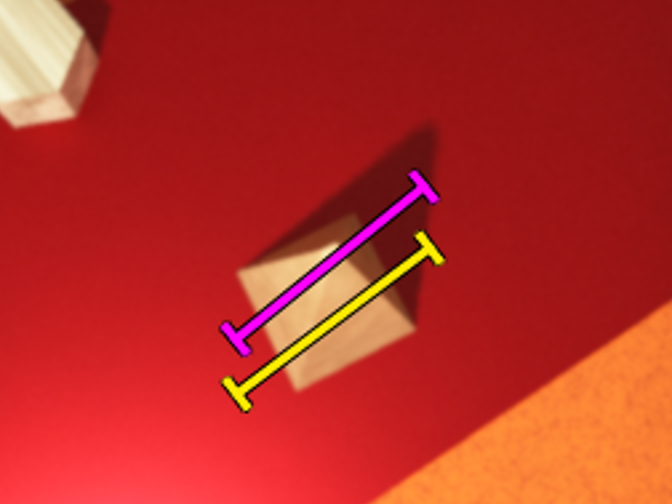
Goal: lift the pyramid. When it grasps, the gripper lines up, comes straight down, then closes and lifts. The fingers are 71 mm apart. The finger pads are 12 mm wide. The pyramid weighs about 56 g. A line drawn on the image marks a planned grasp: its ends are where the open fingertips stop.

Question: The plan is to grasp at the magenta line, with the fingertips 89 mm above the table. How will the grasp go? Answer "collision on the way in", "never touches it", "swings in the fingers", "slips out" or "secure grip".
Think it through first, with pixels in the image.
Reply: Open fingertips: (235, 339) and (423, 186)
Way in: clear.
The fingers overlap it by 17 mm from their tips.
Width at the pads: 13 mm
Once gripped, the pads press on it about 10° from head-on.
Weight: about 56 g
Center of mass: (327, 290), 1 mm horizontally from the middle of where it's gripped
The pads can hold that.
Answer: secure grip
